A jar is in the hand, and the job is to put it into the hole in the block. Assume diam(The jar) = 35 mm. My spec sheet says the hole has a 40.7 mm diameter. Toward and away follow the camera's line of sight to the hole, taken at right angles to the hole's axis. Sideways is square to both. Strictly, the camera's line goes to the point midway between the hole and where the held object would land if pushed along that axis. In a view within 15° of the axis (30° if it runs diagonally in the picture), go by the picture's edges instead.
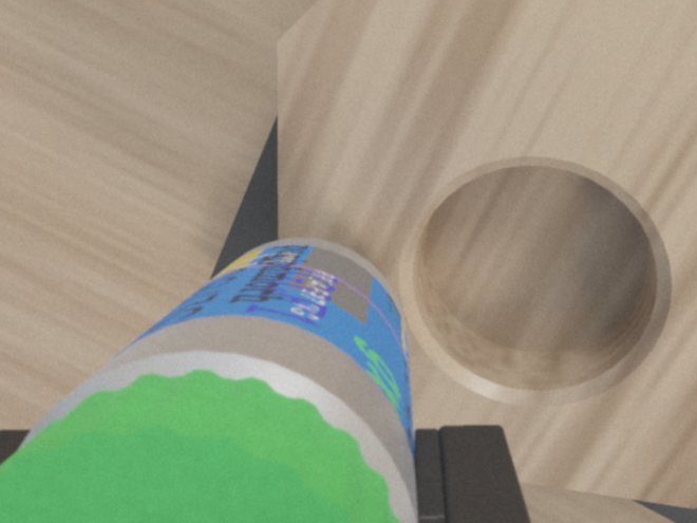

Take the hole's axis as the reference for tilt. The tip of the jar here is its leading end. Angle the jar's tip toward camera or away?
toward
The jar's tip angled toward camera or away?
away
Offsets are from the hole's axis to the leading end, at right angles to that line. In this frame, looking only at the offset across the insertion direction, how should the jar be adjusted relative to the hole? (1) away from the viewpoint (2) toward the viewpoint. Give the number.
2
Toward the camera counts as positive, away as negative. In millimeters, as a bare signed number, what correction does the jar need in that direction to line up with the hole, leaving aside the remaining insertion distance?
21.5
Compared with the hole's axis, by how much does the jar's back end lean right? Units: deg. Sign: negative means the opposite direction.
6.3
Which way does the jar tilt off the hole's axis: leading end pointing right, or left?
Left
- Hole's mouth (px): (530, 287)
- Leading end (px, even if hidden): (303, 338)
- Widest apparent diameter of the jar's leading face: 183 px
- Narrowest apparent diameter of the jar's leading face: 178 px
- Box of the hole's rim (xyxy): [410, 169, 657, 395]
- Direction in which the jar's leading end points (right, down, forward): [0.00, -0.09, 1.00]
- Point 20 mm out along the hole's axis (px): (525, 341)
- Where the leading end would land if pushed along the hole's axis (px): (316, 319)
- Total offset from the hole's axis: 38.4 mm
